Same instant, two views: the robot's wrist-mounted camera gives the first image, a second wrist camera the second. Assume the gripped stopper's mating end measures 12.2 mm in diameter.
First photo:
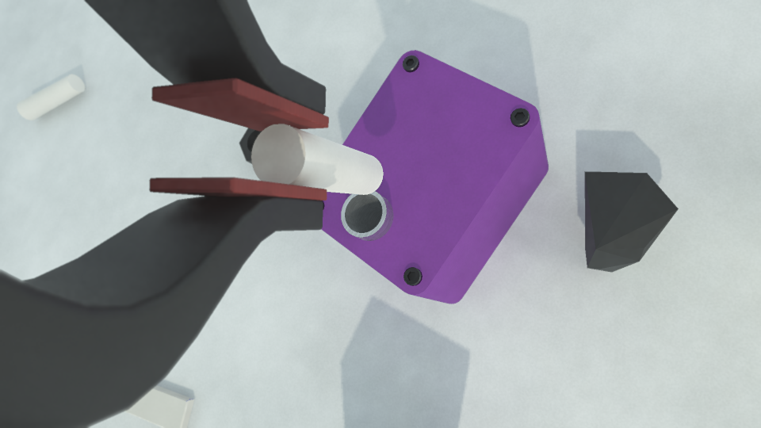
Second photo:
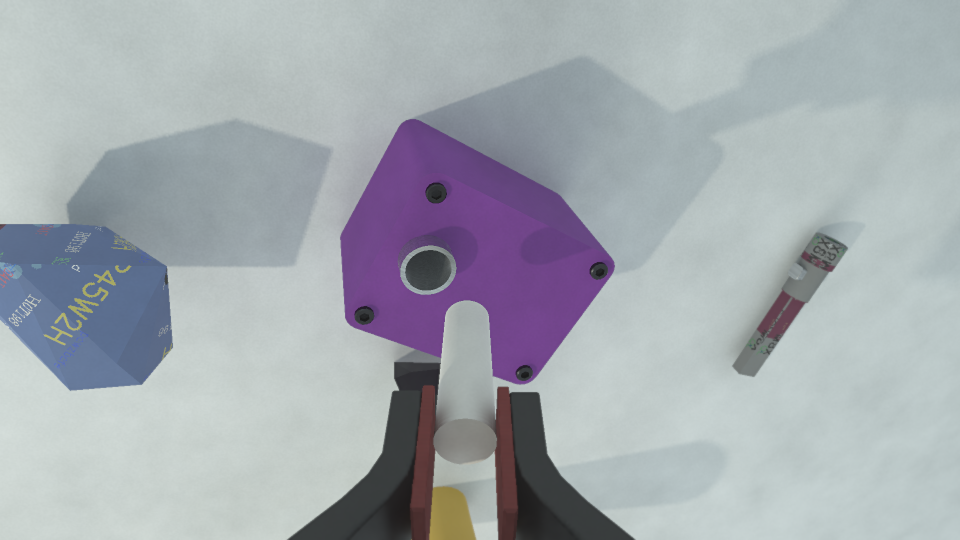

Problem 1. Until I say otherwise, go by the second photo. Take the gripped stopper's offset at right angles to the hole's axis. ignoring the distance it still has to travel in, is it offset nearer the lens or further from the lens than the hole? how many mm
further from the lens, 8.1 mm

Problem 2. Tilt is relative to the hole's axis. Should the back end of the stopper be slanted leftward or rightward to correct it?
It should be slanted rightward.

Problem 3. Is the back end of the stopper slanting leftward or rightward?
It slants leftward.

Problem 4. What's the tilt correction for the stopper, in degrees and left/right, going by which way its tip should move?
11.7° left

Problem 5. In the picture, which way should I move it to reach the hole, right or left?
left

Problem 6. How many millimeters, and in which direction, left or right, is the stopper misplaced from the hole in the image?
5.8 mm, right
